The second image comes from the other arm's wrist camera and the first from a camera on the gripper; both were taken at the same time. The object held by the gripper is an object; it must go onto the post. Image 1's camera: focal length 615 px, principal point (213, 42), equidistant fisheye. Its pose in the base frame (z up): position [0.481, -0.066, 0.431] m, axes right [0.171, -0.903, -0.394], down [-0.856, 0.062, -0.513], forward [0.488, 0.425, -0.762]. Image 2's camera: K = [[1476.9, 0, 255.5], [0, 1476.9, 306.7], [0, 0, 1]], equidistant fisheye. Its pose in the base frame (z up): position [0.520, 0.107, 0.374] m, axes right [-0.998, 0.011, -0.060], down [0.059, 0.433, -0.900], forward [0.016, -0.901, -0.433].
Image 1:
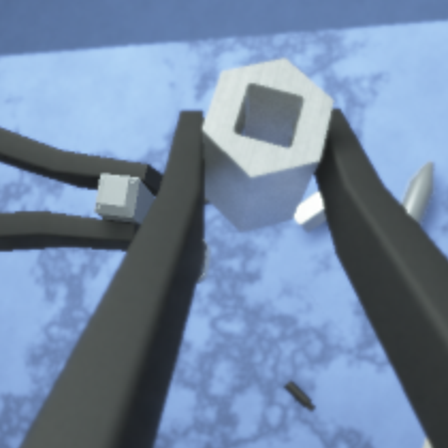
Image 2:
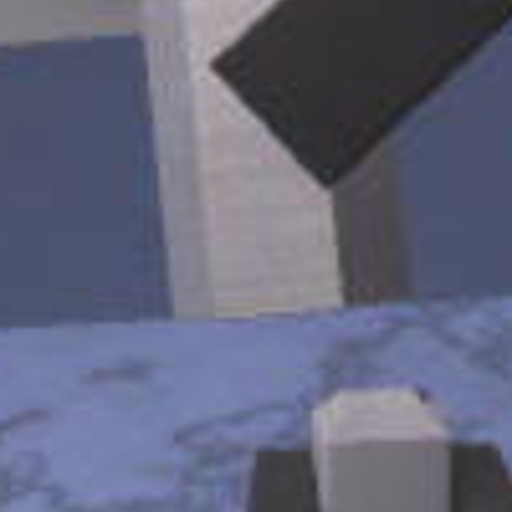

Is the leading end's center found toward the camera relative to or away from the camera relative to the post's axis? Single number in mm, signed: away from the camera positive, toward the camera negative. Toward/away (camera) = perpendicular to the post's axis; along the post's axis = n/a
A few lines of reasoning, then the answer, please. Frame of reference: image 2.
Image 2: leading end at (291, 311), post at (380, 398)
Image 1: leading end at (255, 184), post at (114, 193)
Let g be the gap along the axis, d the offset away from image 2's camera, and s the offset to the right in image 2
s ≈ -7.2 mm
In image 2 it looks 8.2 mm out along the axis: 0.98 g + 0.22 d + 0.01 s = 8.2
In image 1 it looks -20.4 mm out along the axis: 0.38 g - 0.8 d - 0.47 s = -20.4
Solving: g = 1.6 mm, d = 30.5 mm
Answer: 30.5

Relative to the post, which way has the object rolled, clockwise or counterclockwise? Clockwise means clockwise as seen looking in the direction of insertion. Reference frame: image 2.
clockwise

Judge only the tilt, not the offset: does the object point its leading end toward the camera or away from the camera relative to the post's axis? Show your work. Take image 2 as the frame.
If it were straight, the object would be seen about 81° from end-on
It's seen about 88° from end-on
Its back end leans 88 - 81 = 7° away from the camera, so its leading end points toward the camera
Answer: toward

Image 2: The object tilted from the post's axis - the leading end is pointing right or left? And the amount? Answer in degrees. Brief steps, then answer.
Leading end at (291, 311)
20 mm back along its center line: (269, 99)
If it were straight, that would be at (286, 97)
The difference has a component of 17.9 px left
At about 10.74 px/mm, that's 17.9 / 10.74 = 1.7 mm
Its back end leans asin(1.7 / 20) = 5° that way, so its leading end points right
Answer: right, 5 degrees
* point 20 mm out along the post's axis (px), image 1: (86, 166)
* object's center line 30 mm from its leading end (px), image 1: (267, 126)
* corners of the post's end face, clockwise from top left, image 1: (101, 174), (133, 178), (128, 211), (95, 207)
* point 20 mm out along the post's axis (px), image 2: (376, 125)
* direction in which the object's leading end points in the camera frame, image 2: [0.11, 0.99, 0.04]
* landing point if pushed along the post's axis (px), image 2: (292, 328)
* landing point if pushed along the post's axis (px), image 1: (255, 186)

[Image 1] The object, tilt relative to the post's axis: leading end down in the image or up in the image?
down

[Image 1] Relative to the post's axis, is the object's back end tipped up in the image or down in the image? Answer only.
up

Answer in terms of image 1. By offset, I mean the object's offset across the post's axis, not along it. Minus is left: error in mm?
31.4 mm
